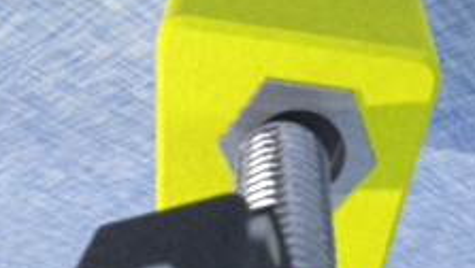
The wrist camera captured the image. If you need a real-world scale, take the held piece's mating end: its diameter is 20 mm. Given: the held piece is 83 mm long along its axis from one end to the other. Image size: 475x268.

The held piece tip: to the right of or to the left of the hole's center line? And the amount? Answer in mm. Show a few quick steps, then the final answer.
Tip at (282, 164), hole at (297, 155)
Gap along the axis ≈ 3.2 mm
Pushed straight in, it lands at (282, 156)
Its miss has a component of 15.4 px left
Scale that way ≈ 4.67 px/mm
Offset = 15.4 / 4.67 = 3.3 mm
=> left, 3.3 mm
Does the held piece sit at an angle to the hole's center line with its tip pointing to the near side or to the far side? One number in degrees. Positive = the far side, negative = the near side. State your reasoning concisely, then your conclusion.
If it were straight, the held piece would be seen about 31° from end-on
It's seen about 28° from end-on
Its back end leans 31 - 28 = 3° to the near side, so its tip points to the far side
=> 3
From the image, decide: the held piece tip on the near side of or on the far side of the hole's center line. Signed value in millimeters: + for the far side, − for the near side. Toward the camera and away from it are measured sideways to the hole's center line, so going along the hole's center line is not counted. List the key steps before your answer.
Tip at (282, 164), hole at (297, 155)
Gap along the axis ≈ 3.2 mm
Pushed straight in, it lands at (282, 156)
Its miss has a component of 1.4 px to the far side
Scale that way ≈ 4.27 px/mm
Offset = 1.4 / 4.27 = 0.3 mm
=> 0.3
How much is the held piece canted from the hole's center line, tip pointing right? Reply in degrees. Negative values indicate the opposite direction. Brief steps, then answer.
Tip at (282, 164)
20 mm back along its center line: (281, 216)
If it were straight, that would be at (280, 220)
The difference has a component of 0.9 px right
At about 5.18 px/mm, that's 0.9 / 5.18 = 0.2 mm
Its back end leans asin(0.2 / 20) = 1° that way, so its tip points left
=> -1
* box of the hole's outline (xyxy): [249, 109, 345, 197]
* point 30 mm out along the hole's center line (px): (297, 240)
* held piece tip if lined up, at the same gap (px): (297, 163)
